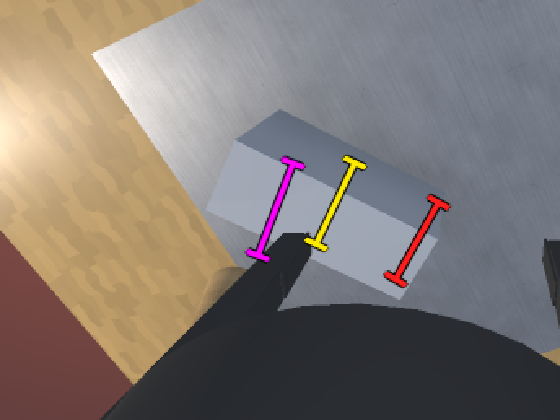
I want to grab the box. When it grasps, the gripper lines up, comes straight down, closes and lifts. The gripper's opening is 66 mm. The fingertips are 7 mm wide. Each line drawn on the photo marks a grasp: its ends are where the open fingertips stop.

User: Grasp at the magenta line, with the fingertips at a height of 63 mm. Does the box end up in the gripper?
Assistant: No.
